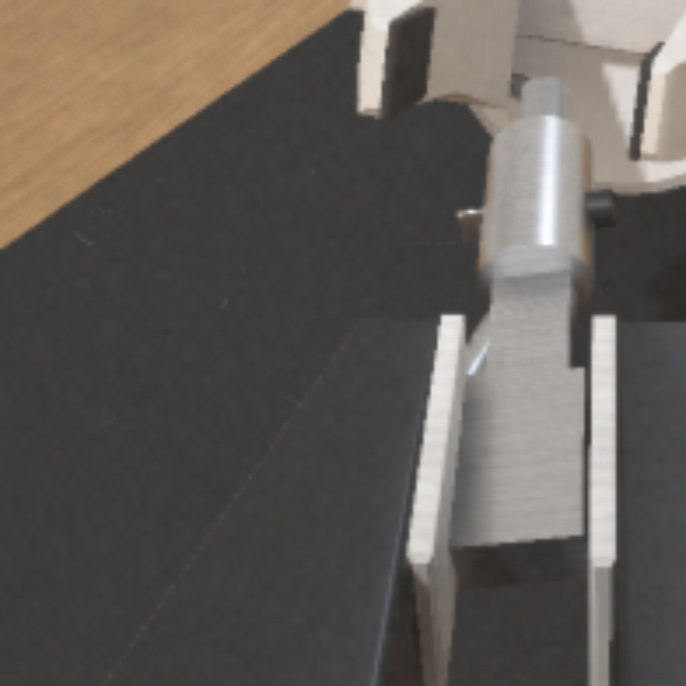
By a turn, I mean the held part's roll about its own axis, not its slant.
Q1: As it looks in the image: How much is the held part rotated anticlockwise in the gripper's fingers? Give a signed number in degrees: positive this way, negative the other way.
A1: +9

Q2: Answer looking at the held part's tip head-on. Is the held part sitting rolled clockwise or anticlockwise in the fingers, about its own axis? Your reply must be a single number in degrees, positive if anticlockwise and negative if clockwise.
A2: -9
